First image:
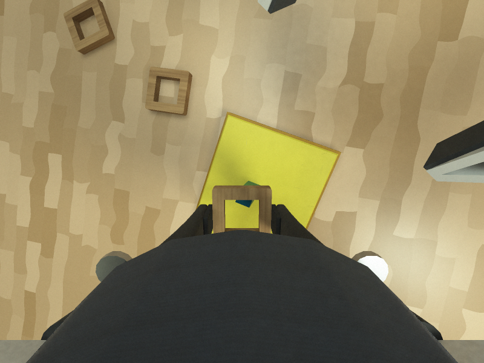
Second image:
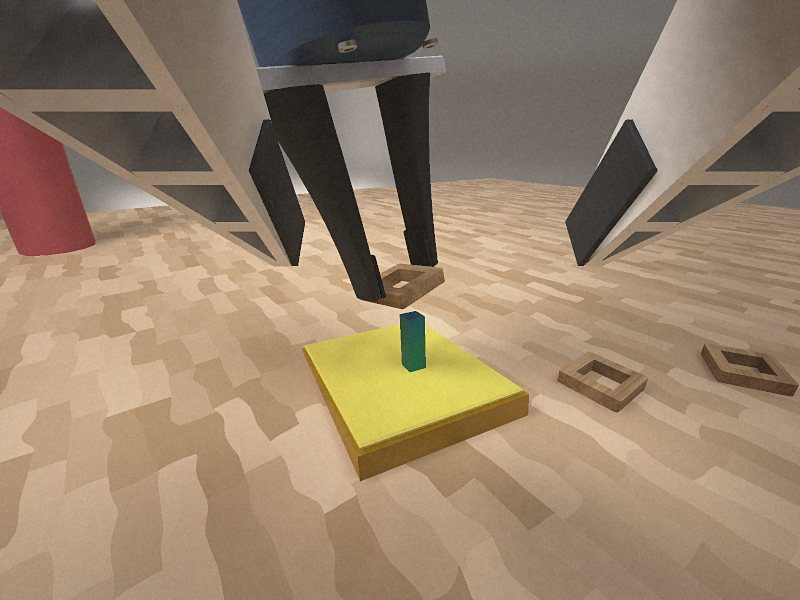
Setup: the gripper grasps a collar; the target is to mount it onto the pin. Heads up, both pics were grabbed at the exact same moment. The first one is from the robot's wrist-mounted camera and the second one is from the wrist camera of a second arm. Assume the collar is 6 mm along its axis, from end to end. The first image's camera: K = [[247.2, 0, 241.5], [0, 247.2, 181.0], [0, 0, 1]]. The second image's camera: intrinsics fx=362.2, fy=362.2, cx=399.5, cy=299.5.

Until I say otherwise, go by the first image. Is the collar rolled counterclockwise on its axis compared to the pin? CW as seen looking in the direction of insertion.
yes
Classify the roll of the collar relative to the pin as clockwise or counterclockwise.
counterclockwise
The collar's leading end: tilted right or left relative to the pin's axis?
left
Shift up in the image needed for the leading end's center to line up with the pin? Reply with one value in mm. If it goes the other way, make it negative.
+4.6
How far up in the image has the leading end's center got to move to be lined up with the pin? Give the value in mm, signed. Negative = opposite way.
+4.6
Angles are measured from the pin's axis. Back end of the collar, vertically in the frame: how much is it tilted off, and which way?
3°, down
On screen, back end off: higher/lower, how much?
Lower, 3°
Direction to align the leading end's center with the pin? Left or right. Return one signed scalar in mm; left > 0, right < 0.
+0.6
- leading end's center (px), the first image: (241, 212)
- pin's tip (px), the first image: (244, 198)
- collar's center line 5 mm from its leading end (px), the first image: (241, 216)
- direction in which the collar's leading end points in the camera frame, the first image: [0.00, -0.23, 0.97]
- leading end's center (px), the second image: (402, 290)
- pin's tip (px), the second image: (412, 315)
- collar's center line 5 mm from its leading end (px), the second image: (399, 279)
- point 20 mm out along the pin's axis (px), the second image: (410, 269)
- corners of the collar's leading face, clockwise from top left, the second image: (359, 300), (401, 275), (446, 281), (403, 310)
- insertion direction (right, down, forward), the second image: [0.04, 0.95, 0.32]
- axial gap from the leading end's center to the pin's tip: 10.1 mm
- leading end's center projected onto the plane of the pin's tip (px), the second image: (403, 313)
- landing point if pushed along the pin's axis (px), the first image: (245, 206)
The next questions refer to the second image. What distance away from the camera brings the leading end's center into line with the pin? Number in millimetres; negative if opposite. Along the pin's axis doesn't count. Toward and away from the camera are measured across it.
-2.8
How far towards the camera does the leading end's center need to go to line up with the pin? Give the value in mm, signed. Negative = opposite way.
+2.8
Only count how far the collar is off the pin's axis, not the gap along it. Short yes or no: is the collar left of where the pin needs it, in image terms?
Yes
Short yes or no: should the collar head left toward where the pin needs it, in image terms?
No
